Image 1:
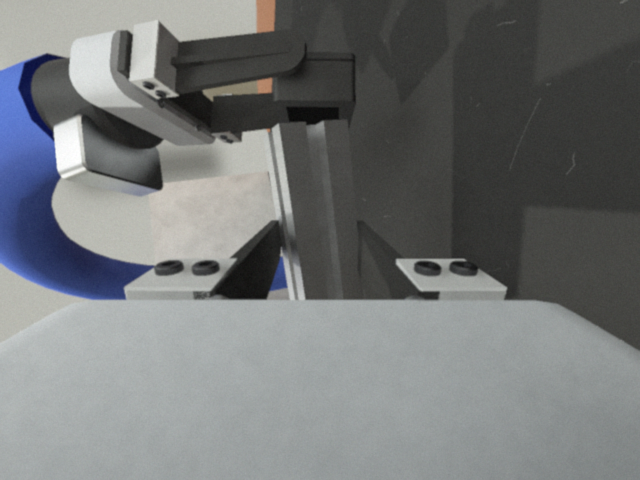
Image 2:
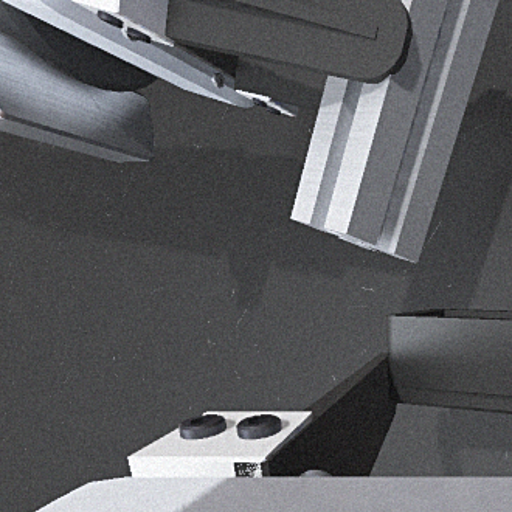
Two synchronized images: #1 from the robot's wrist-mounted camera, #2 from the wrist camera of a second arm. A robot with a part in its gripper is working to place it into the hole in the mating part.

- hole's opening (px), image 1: (314, 120)
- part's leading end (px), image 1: (302, 128)
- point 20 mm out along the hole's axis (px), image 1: (314, 153)
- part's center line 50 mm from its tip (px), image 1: (316, 235)
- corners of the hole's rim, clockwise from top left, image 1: (285, 106), (343, 106), (338, 132), (291, 131)
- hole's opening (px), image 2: (473, 313)
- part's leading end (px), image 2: (355, 241)
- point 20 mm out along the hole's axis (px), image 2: (474, 250)
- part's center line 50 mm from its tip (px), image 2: (400, 85)
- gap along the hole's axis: 22.7 mm
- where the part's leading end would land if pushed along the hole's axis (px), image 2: (358, 310)
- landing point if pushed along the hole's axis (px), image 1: (302, 78)
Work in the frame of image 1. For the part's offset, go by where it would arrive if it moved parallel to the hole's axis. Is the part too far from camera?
No
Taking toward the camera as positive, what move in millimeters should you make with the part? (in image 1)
-39.3 mm
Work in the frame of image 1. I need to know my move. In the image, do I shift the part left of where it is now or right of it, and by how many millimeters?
Right of it, 6.5 mm
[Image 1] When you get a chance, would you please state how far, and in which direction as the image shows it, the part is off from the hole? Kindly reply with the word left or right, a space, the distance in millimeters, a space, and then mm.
left 6.5 mm
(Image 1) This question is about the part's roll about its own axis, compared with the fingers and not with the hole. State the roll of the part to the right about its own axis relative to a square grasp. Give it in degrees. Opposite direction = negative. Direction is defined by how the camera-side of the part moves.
23
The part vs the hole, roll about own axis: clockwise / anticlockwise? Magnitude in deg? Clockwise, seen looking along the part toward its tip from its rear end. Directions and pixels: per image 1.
clockwise, 22 degrees
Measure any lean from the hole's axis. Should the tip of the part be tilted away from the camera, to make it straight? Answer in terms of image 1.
Yes
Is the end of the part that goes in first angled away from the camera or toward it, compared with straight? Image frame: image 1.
toward
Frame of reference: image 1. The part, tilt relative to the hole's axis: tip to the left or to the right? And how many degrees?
left, 8 degrees
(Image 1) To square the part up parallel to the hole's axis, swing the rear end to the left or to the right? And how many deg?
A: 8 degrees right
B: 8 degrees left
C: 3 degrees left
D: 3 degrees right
B
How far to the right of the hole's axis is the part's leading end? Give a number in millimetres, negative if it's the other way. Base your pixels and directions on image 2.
-38.4
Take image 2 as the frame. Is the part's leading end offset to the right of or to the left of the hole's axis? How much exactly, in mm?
left, 38.4 mm
